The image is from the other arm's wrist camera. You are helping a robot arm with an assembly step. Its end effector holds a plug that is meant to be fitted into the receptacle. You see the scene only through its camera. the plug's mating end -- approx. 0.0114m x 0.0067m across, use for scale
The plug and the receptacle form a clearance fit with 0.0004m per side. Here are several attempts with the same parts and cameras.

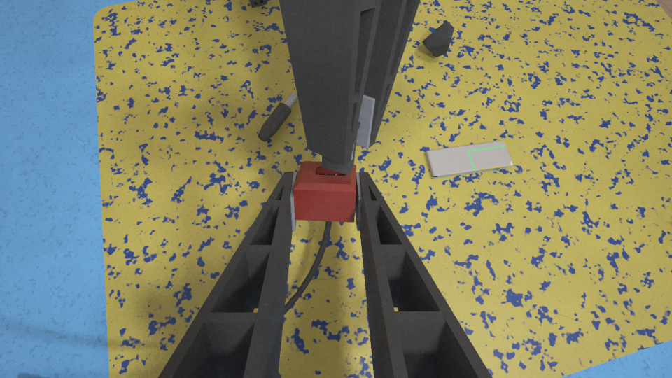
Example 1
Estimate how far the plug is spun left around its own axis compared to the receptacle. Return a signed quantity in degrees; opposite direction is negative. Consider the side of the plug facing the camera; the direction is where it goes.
+18
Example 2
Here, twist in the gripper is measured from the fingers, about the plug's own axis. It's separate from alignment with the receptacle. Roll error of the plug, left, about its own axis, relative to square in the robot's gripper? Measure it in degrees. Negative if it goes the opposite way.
-16
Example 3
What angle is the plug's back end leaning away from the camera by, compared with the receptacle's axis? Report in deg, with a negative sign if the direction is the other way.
-8
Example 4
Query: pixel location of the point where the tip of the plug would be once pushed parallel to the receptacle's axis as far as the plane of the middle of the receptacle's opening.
(337, 175)
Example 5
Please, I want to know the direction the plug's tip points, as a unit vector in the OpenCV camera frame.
[-0.06, 0.79, 0.61]

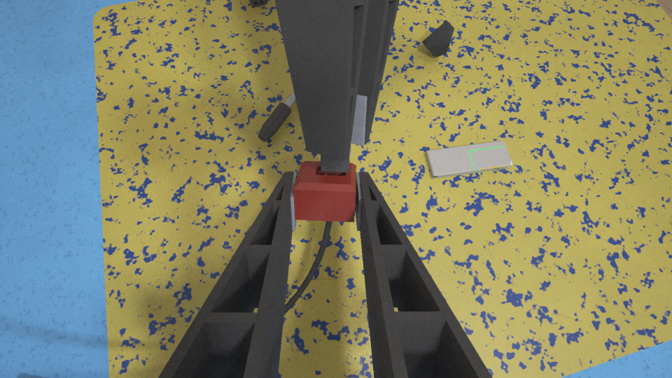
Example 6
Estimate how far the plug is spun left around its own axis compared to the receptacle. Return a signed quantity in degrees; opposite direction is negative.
+1
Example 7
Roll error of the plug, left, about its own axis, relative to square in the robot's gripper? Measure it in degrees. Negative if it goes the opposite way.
-25
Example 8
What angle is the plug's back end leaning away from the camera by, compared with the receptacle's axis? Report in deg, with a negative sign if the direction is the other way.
0
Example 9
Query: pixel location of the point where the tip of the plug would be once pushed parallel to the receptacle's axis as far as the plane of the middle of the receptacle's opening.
(335, 169)
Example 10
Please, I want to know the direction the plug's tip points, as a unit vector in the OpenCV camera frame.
[-0.02, 0.87, 0.50]

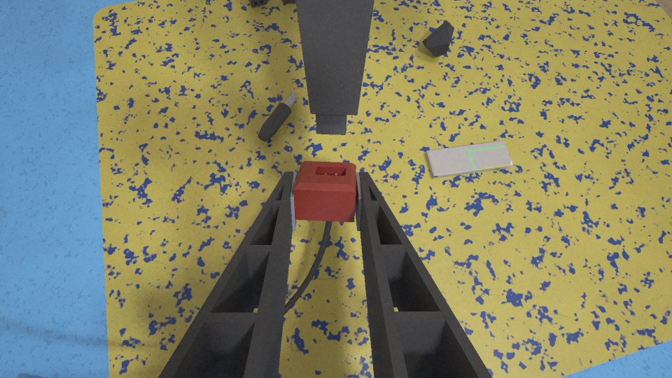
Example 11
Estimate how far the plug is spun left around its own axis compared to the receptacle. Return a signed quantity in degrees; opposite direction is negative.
0
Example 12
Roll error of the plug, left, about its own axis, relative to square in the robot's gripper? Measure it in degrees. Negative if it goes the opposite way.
0
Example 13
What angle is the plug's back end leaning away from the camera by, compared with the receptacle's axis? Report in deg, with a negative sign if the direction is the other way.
0
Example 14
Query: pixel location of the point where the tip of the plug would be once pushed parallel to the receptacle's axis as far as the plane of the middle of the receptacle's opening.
(330, 170)
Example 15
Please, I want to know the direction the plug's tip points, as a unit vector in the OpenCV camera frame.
[-0.02, 0.87, 0.50]

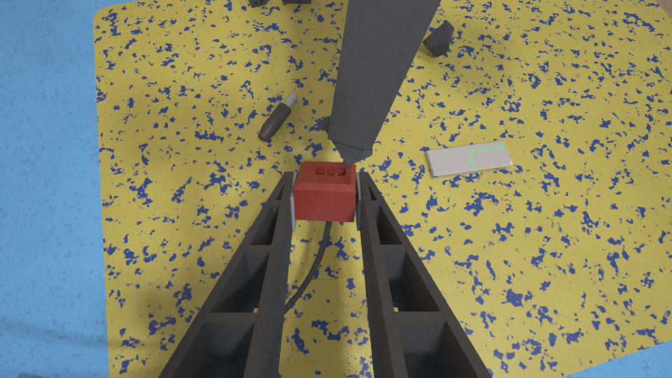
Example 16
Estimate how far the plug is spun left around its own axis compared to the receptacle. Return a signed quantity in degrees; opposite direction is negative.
+4
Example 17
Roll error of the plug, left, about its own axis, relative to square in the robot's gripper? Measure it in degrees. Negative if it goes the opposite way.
+1
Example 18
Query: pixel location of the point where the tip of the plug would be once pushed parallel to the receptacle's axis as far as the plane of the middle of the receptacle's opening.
(359, 170)
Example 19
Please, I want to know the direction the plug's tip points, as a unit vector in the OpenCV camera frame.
[0.50, 0.76, 0.41]

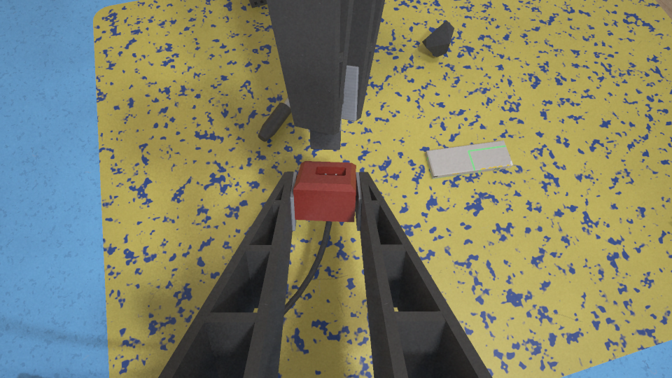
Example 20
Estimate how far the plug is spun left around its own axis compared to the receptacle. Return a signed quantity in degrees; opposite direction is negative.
0
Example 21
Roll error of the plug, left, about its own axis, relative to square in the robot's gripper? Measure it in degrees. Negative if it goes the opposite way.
-27
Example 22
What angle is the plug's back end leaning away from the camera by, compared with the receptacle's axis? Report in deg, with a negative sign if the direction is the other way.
0
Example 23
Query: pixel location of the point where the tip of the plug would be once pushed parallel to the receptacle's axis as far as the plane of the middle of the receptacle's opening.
(325, 173)
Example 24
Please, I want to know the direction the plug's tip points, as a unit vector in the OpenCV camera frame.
[-0.02, 0.87, 0.50]

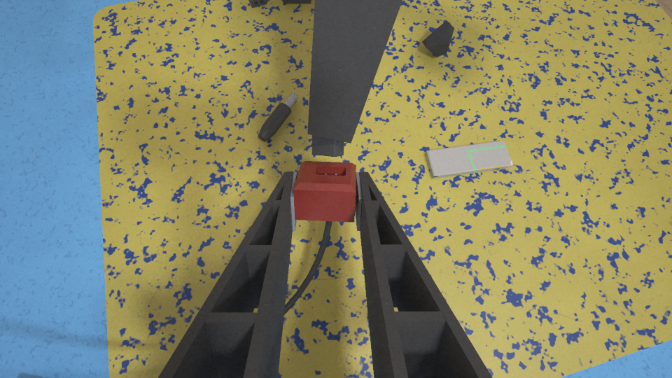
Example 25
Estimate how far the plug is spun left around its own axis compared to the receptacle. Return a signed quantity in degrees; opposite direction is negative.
+32
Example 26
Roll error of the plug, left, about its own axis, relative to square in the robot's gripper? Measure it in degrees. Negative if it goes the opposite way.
+30
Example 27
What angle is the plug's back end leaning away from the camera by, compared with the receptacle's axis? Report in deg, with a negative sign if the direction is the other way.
+18
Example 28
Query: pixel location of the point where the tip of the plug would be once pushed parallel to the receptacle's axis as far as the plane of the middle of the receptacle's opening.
(327, 171)
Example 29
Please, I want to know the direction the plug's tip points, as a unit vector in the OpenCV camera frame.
[-0.02, 0.98, 0.20]

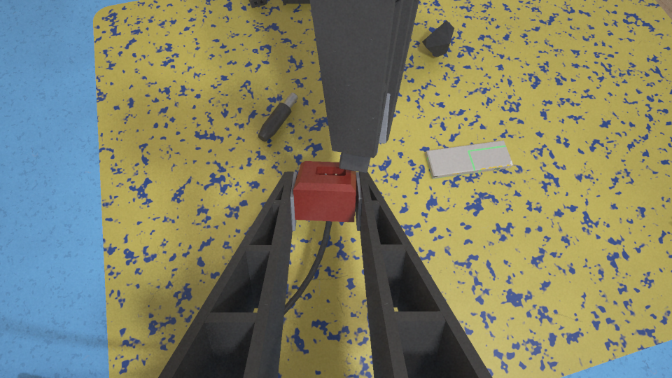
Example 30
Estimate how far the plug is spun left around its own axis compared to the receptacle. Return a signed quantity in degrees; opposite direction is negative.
-1
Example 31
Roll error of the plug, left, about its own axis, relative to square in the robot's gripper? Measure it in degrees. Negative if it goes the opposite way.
-21
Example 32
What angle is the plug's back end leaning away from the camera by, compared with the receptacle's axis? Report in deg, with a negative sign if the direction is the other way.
+2
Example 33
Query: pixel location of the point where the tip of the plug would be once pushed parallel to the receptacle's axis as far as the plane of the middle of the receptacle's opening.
(352, 171)
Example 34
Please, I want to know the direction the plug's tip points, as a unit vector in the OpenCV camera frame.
[-0.17, 0.87, 0.46]

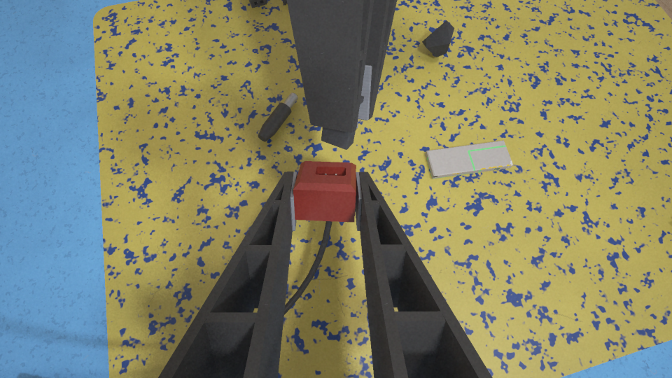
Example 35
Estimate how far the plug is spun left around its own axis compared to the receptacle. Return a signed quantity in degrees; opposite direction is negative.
+22
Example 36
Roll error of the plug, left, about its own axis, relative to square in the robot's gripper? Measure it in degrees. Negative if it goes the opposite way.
-2
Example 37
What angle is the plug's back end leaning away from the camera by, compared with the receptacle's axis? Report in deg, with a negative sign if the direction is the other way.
-9
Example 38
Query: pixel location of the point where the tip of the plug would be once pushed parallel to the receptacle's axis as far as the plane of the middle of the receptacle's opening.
(336, 170)
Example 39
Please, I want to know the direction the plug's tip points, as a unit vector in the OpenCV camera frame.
[-0.12, 0.77, 0.62]
